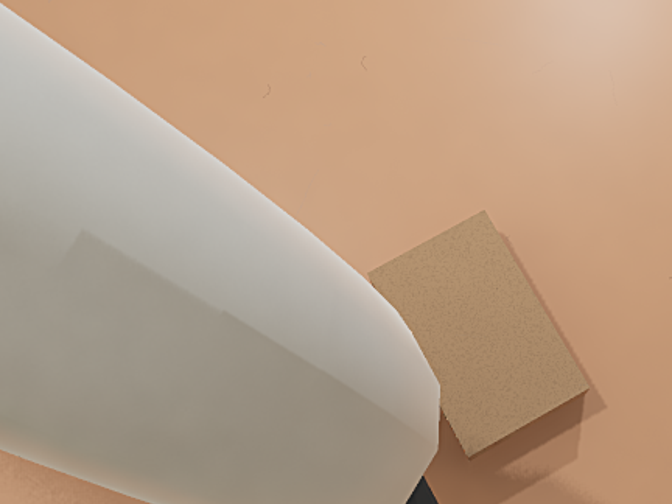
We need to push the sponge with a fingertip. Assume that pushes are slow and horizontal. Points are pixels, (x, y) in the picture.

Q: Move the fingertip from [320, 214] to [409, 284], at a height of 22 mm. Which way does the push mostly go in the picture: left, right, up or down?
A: right

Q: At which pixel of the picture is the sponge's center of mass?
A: [477, 335]

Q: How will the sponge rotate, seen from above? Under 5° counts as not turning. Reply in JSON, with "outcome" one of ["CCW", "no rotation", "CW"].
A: {"outcome": "no rotation"}
